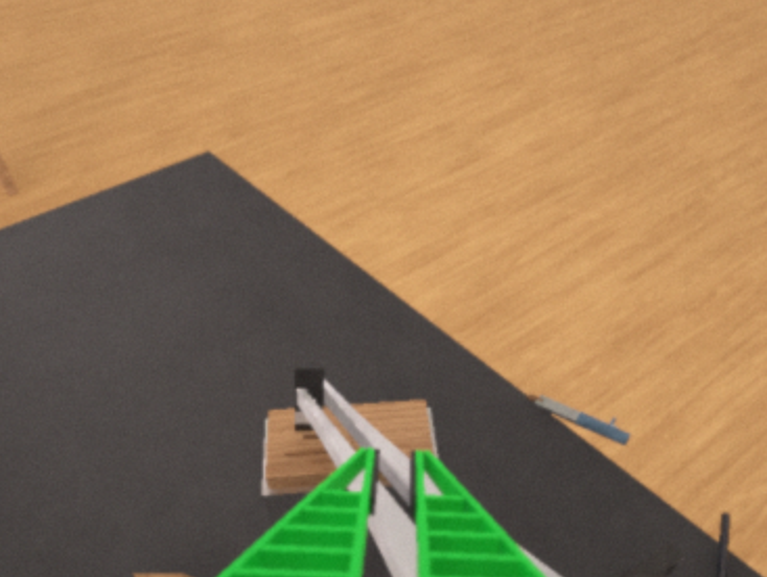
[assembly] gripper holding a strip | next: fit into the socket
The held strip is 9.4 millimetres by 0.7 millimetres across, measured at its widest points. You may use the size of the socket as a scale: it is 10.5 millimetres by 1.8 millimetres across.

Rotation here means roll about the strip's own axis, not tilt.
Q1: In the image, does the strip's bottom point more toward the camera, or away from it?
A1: away
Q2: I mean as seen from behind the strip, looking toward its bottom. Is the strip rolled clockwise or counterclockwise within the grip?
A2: clockwise
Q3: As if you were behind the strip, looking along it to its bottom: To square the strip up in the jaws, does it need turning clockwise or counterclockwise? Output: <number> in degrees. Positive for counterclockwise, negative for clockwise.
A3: 28
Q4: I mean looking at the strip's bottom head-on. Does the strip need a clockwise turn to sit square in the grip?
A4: yes
